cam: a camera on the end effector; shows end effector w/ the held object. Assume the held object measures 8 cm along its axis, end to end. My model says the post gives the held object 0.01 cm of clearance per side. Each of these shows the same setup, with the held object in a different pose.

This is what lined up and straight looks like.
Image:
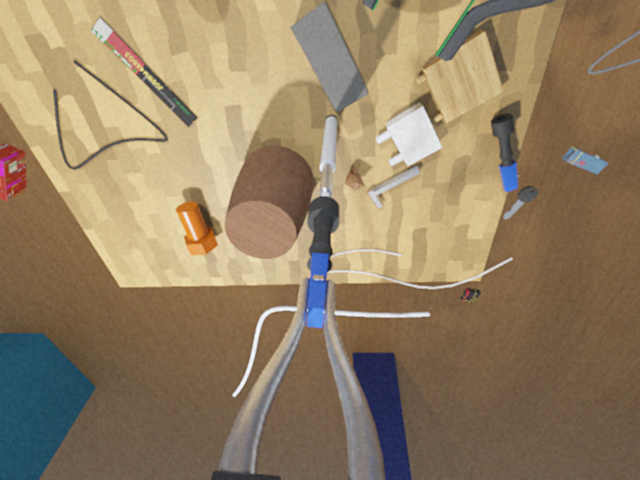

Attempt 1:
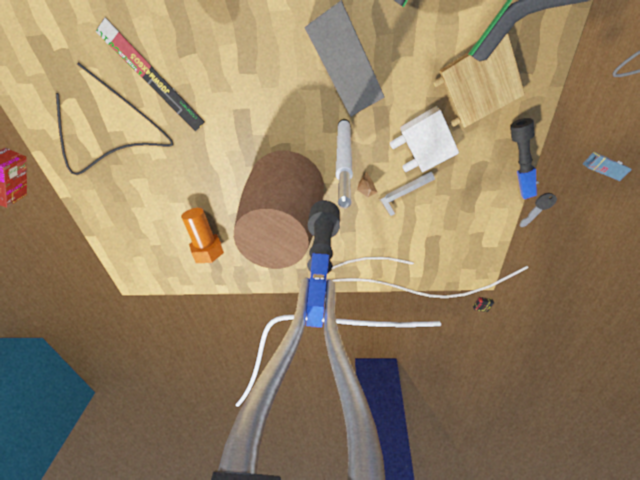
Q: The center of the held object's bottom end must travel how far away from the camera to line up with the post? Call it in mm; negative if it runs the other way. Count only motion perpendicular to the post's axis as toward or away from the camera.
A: -5.2
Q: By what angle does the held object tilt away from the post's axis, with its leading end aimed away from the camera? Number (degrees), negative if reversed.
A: 2
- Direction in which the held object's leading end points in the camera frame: [0.06, -0.57, 0.82]

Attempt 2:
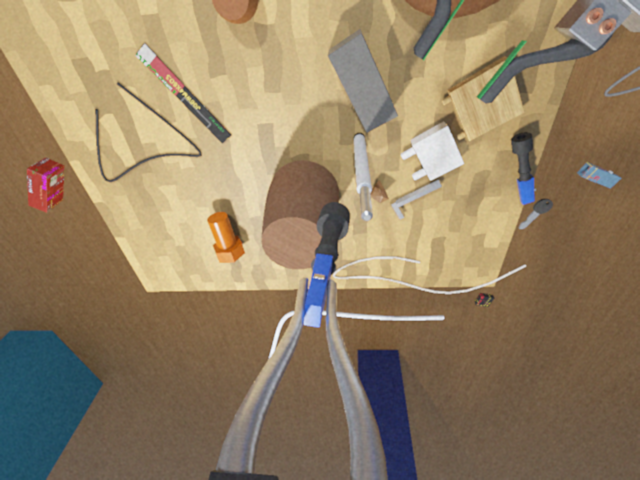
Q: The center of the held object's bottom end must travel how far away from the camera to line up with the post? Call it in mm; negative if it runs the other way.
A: 19.8
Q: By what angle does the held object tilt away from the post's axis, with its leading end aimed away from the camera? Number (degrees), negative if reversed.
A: 5
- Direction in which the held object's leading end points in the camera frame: [0.15, -0.56, 0.82]
